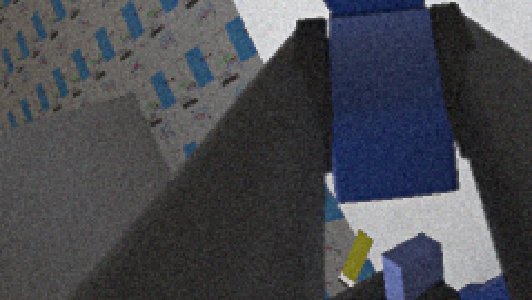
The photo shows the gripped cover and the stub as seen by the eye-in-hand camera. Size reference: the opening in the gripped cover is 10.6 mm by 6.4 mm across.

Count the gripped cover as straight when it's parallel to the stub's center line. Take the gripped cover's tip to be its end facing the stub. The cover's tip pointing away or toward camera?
toward

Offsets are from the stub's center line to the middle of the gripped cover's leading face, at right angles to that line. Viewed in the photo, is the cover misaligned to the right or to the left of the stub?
Left

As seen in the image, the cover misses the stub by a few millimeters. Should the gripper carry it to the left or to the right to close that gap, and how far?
To the right, 1.5 mm

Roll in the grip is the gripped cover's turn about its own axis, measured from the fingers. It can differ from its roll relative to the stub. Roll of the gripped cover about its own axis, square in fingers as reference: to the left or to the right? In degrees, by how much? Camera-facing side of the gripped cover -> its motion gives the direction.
0°

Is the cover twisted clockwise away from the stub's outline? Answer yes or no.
Yes

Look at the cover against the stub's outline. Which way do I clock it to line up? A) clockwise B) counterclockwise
B

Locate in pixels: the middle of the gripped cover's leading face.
(395, 181)

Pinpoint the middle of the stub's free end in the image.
(411, 249)

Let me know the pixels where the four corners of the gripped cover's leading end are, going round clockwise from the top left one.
(337, 169), (448, 158), (460, 191), (335, 205)

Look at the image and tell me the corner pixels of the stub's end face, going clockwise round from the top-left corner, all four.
(380, 253), (421, 232), (442, 244), (400, 267)

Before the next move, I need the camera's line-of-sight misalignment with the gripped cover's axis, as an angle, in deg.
67°

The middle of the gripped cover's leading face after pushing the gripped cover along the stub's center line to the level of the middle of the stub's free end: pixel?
(403, 249)
